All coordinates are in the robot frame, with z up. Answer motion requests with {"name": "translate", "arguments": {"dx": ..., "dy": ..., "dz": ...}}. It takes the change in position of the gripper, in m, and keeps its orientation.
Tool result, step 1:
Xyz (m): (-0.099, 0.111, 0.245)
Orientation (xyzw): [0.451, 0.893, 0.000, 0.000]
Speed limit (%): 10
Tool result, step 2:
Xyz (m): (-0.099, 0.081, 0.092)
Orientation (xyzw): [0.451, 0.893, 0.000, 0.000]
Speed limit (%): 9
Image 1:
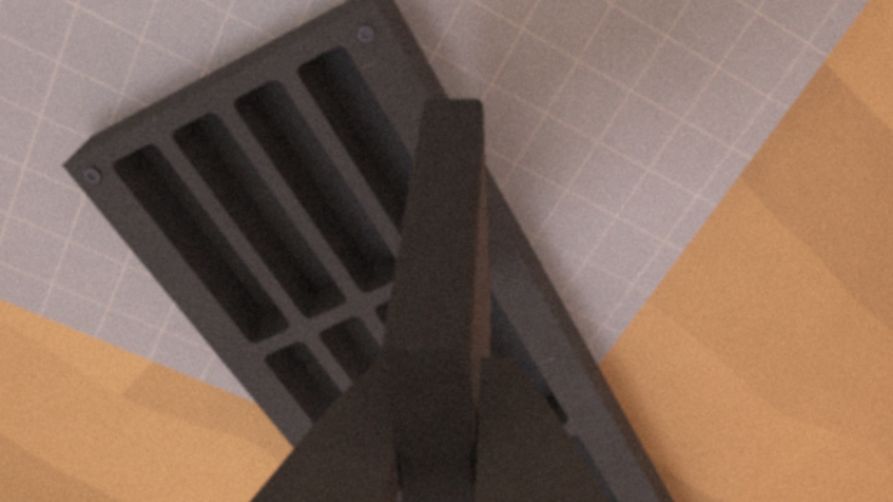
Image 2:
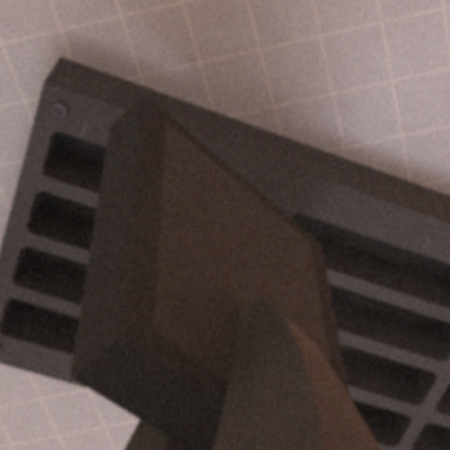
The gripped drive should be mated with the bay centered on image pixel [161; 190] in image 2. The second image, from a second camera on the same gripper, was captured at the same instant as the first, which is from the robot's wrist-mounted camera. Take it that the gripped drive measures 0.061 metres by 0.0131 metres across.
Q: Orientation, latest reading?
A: [0.451, 0.893, 0.000, 0.000]
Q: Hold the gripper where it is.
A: {"name": "translate", "arguments": {"dx": 0.000, "dy": 0.000, "dz": 0.000}}
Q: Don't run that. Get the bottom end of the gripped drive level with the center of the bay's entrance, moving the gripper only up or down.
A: {"name": "translate", "arguments": {"dx": 0.000, "dy": 0.000, "dz": -0.020}}
